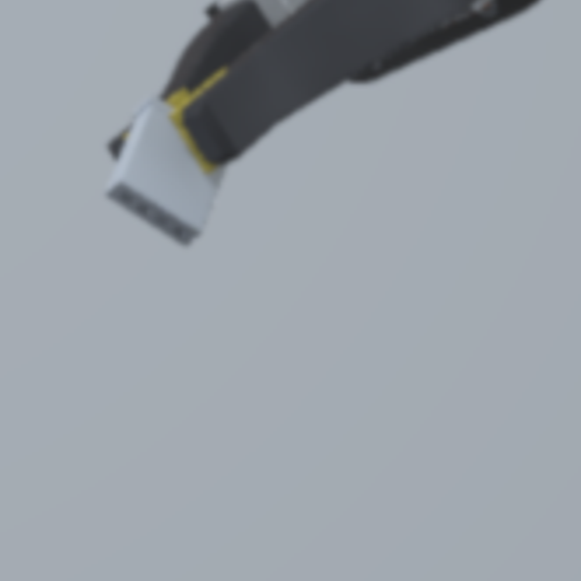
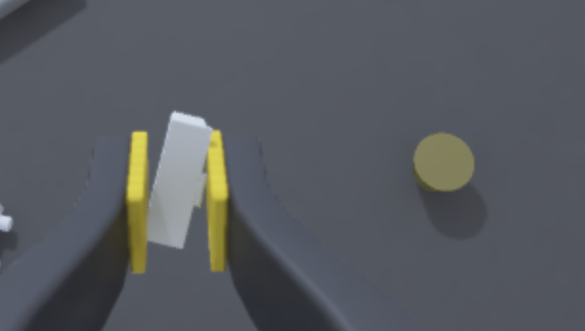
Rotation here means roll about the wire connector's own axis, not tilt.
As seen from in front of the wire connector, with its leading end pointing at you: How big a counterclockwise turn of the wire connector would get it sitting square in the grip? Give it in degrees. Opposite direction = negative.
-14.7
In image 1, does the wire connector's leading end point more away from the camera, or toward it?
Toward
